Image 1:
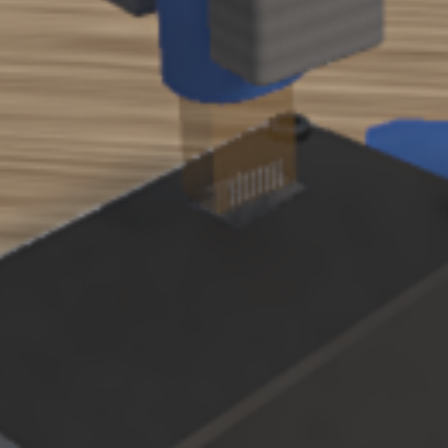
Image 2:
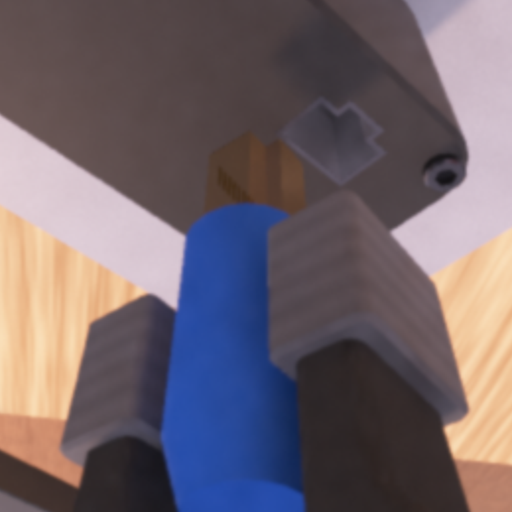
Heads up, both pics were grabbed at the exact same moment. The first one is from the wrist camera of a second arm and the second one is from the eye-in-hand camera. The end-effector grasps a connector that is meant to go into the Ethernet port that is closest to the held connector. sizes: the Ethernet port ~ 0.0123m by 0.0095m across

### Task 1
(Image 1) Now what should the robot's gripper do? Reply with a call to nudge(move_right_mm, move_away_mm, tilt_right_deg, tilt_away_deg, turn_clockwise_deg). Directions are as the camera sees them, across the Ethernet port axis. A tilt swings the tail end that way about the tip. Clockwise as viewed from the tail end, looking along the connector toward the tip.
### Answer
nudge(1.5, 10.4, 0, 0, -9)

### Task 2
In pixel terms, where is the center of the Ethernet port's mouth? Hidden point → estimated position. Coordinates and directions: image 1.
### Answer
(252, 195)

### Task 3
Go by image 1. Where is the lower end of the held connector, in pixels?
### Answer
(240, 188)

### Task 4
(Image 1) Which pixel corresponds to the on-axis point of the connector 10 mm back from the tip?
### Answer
(237, 113)

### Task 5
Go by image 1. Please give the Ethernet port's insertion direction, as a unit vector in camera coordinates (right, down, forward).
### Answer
[0.01, 0.94, 0.35]

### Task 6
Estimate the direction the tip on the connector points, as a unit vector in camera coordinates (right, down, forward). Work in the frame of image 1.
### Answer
[0.01, 0.94, 0.35]

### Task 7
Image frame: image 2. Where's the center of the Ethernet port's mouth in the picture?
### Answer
(331, 143)

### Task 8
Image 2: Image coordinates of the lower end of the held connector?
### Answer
(256, 169)

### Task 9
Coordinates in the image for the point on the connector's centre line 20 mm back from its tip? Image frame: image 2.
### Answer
(256, 289)

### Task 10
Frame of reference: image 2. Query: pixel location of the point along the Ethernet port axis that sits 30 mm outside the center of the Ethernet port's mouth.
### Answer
(356, 317)

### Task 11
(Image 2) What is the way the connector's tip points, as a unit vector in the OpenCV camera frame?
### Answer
[0.00, -0.60, 0.80]

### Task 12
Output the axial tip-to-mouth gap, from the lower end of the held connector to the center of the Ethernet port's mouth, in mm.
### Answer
7.2

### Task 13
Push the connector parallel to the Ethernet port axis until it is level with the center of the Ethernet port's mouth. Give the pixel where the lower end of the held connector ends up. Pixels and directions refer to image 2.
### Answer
(256, 136)

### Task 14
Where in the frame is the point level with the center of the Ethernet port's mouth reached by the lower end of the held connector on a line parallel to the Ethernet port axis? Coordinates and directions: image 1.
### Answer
(242, 240)
